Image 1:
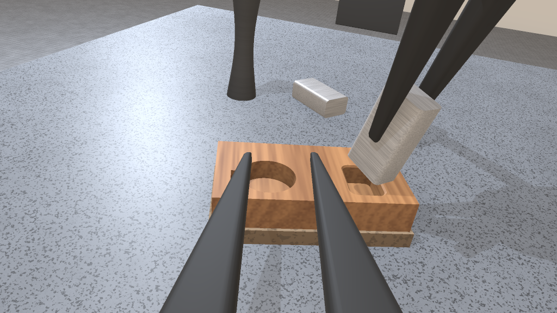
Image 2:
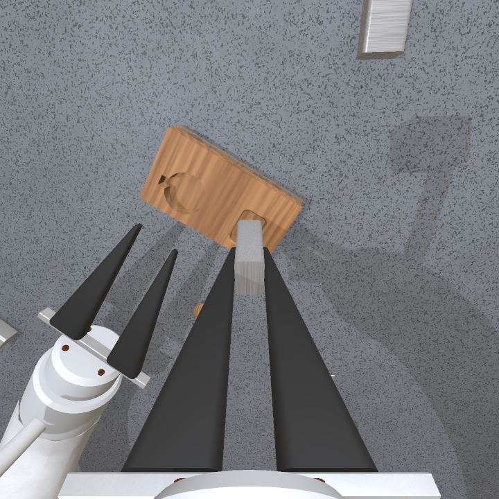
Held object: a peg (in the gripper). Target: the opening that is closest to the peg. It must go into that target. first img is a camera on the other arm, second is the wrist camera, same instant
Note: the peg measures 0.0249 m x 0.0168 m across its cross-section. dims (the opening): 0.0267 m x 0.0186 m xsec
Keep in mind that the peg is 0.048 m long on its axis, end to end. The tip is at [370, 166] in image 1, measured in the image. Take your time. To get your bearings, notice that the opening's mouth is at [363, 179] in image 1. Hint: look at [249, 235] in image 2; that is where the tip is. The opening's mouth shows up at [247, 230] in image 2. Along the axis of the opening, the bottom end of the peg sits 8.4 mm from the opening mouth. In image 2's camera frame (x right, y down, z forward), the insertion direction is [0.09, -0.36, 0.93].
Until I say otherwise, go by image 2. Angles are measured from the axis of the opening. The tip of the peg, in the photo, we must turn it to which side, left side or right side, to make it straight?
right
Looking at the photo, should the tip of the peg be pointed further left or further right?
It should be pointed further right.
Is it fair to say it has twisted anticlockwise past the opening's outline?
Yes
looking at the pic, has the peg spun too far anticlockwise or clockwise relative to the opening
anticlockwise
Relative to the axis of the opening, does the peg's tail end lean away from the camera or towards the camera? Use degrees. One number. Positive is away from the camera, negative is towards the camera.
+11
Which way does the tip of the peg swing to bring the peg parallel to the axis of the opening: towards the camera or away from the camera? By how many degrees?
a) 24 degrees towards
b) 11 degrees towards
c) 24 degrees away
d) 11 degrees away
d
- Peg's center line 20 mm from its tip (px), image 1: [387, 138]
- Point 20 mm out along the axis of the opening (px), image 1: [371, 148]
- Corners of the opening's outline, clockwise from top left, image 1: [341, 165], [373, 167], [386, 194], [352, 193]
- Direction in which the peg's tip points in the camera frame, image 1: [-0.29, 0.74, 0.61]
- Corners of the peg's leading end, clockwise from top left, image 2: [237, 220], [261, 220], [260, 249], [238, 249]
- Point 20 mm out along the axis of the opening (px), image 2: [244, 239]
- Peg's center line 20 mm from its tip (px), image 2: [249, 251]
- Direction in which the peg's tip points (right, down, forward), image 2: [0.00, -0.56, 0.83]
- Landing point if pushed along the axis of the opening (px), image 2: [250, 231]
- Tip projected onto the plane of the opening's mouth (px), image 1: [367, 179]
